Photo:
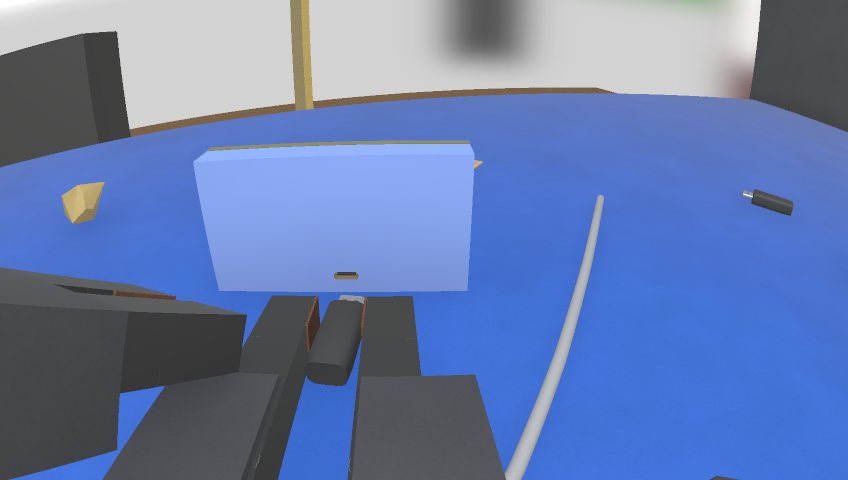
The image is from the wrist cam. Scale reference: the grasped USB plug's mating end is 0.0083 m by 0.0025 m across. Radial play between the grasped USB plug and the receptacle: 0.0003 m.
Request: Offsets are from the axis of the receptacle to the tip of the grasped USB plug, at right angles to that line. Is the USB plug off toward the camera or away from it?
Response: toward

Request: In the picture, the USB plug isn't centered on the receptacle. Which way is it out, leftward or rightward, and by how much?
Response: Rightward, 3.5 mm

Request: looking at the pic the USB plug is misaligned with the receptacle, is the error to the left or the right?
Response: to the right

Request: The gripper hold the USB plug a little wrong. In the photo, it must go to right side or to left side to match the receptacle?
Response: Left side

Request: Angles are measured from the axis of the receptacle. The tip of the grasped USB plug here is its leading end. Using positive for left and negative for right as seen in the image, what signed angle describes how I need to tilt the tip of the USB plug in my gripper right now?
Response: 5.6°
